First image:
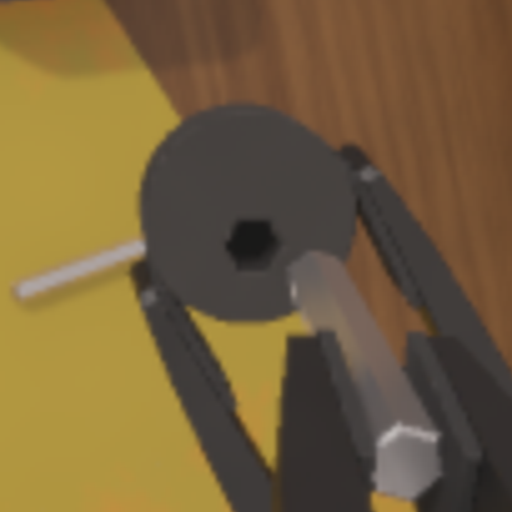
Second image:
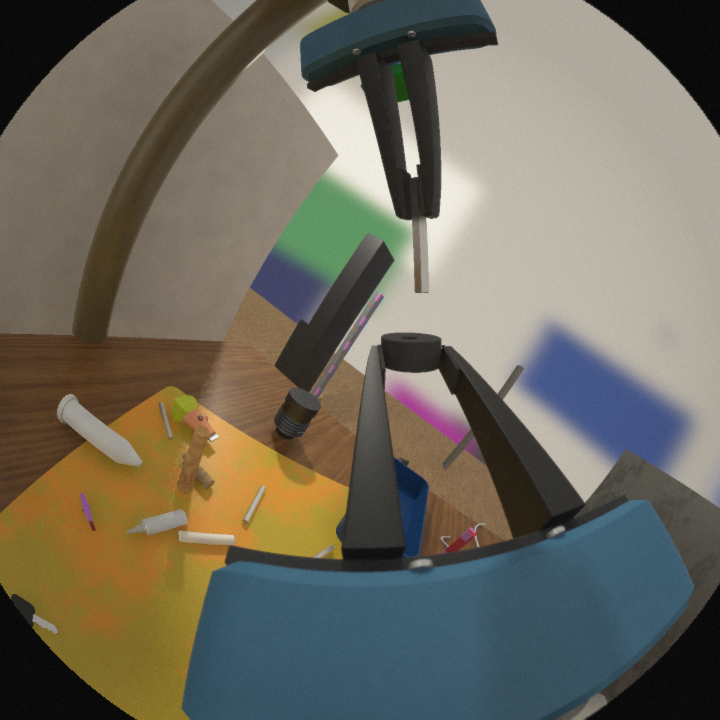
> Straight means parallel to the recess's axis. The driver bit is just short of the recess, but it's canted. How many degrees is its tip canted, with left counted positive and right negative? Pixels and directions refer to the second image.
-2°

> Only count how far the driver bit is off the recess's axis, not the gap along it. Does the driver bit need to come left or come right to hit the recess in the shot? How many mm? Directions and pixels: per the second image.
Left, 5.8 mm

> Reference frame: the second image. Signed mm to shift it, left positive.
5.8 mm

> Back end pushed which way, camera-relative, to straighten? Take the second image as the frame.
Away from the camera.

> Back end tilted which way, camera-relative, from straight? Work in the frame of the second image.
Toward the camera.

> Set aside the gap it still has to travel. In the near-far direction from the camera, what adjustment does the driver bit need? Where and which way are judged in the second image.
Move it farther from the camera.
